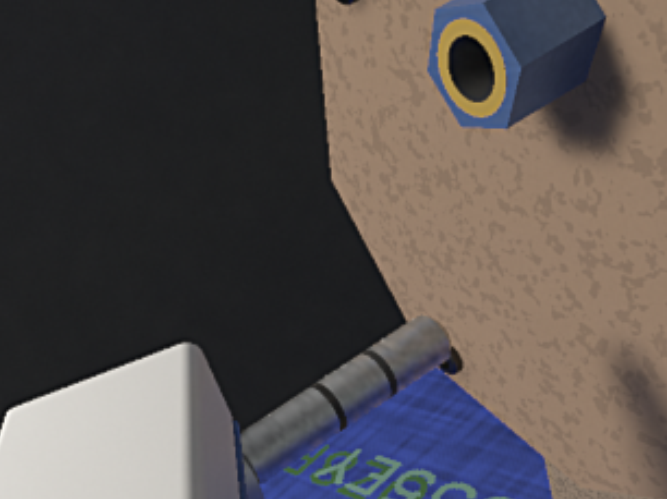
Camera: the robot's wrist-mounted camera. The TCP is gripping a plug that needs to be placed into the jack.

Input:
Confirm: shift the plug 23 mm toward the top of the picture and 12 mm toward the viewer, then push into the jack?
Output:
Yes. It's already straight, so go ahead.

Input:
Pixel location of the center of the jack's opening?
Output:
[470, 69]

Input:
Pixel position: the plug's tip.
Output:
[437, 334]

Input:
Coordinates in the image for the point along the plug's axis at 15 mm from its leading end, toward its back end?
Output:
[340, 399]

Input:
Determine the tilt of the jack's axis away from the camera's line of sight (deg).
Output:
53.7

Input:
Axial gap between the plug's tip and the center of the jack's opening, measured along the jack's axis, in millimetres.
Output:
12 mm

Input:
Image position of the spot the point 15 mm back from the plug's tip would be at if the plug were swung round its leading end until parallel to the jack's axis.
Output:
[337, 398]

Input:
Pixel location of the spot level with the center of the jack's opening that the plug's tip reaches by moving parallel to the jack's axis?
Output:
[512, 286]
